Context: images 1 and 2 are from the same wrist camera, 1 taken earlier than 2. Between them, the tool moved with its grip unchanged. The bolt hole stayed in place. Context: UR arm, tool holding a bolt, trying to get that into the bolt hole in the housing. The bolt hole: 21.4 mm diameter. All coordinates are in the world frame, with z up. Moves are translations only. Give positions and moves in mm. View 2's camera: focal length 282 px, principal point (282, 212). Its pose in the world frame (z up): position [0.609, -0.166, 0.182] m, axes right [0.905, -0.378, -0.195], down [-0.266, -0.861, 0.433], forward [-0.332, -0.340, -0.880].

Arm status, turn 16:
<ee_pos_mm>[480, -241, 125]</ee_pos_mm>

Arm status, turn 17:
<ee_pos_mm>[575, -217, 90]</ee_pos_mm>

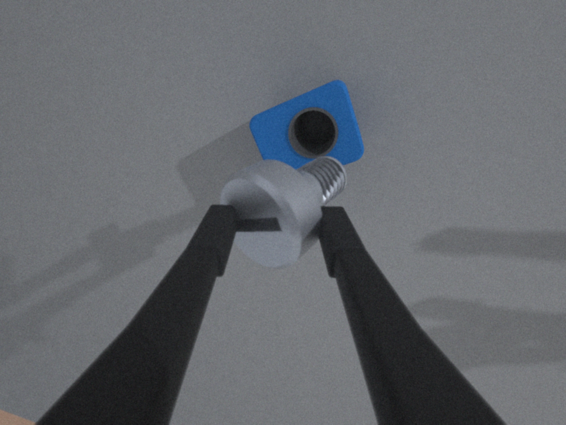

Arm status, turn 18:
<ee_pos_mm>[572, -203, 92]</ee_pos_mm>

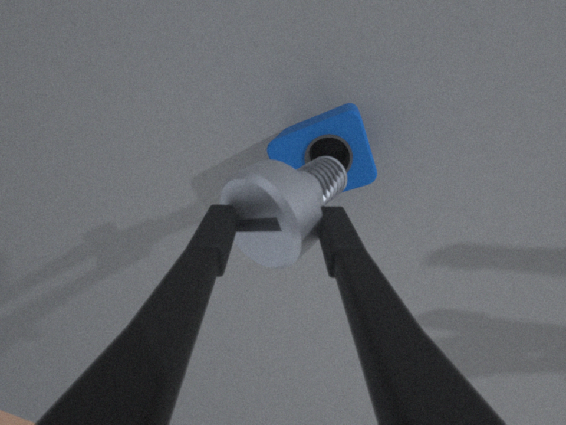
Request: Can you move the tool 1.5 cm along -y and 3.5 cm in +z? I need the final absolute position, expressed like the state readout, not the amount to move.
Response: [572, -218, 127]
